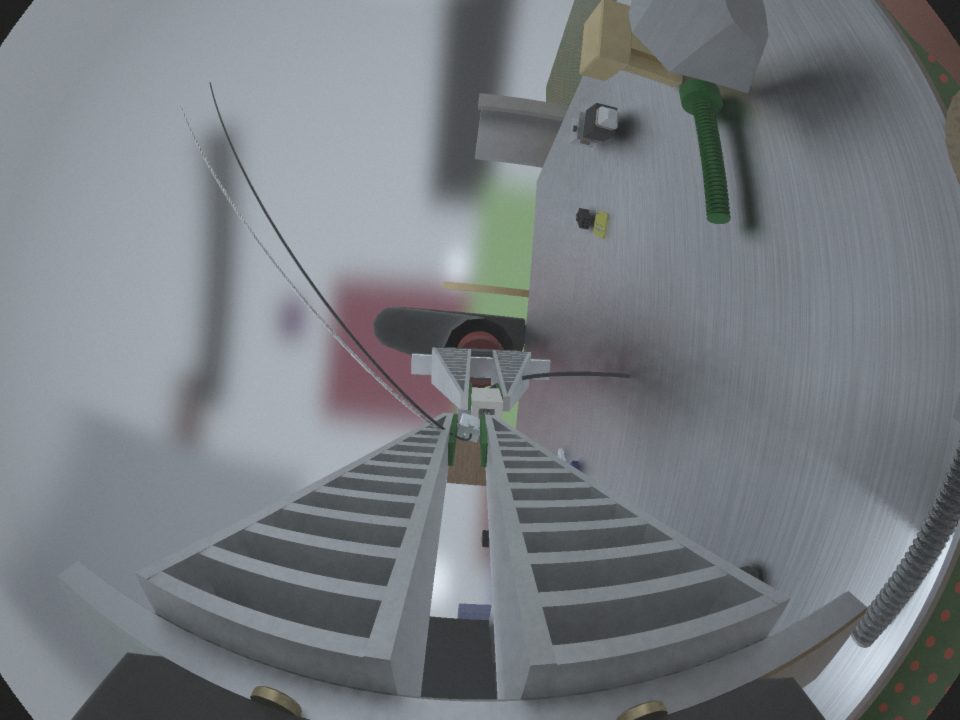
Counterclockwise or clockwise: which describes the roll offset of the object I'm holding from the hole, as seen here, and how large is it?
Clockwise, 16.4°.

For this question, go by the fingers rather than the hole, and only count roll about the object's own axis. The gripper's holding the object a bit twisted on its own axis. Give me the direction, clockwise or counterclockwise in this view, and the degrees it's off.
Clockwise, 16.4°

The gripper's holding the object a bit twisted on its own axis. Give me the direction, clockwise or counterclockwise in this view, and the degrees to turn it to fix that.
Counterclockwise, 16.4°

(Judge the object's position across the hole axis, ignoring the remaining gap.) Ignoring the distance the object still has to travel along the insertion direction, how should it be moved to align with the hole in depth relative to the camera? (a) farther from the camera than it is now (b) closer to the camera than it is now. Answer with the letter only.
a

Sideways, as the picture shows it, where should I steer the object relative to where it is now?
Further right

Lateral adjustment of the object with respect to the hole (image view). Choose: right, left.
Right

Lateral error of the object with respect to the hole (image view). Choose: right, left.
Left
